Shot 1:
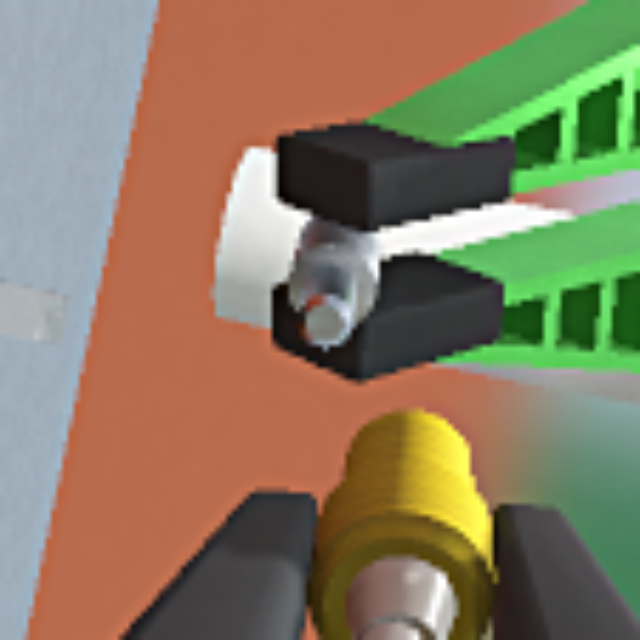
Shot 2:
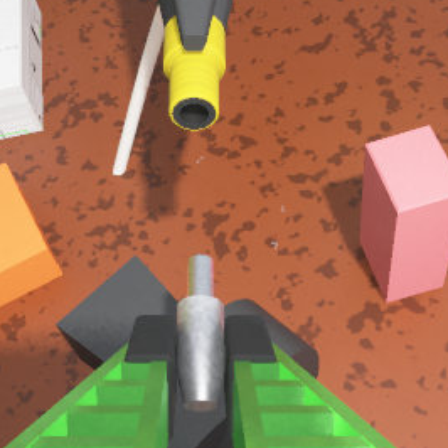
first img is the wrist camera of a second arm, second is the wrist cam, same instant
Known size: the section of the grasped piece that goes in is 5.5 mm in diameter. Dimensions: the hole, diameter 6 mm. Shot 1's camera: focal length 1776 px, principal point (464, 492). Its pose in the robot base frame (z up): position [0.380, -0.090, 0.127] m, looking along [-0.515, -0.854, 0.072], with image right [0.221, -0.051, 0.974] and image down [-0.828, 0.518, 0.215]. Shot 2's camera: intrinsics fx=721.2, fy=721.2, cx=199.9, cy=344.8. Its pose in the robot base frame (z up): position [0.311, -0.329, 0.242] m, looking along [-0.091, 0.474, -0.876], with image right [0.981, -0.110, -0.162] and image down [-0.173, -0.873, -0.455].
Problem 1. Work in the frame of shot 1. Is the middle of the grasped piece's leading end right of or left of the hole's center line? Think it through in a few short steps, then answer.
Leading end at (325, 323), hole at (408, 466)
Gap along the axis ≈ 29.9 mm
Pushed straight in, it lands at (301, 446)
Its miss has a component of 108.6 px left
Scale that way ≈ 12.13 px/mm
Offset = 108.6 / 12.13 = 9.0 mm
Answer: Left
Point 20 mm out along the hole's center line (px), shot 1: (413, 378)
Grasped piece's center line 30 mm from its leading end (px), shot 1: (342, 233)
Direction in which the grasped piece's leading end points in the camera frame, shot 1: [0.01, 0.42, -0.91]
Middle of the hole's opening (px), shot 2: (194, 113)
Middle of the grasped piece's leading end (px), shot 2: (200, 258)
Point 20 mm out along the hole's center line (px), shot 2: (193, 191)
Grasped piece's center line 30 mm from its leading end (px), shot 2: (200, 397)
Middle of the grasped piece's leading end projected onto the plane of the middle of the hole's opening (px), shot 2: (200, 143)
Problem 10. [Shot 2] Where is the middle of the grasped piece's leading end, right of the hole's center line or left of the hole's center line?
Right
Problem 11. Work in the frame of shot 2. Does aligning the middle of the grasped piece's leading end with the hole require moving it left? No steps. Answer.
Yes
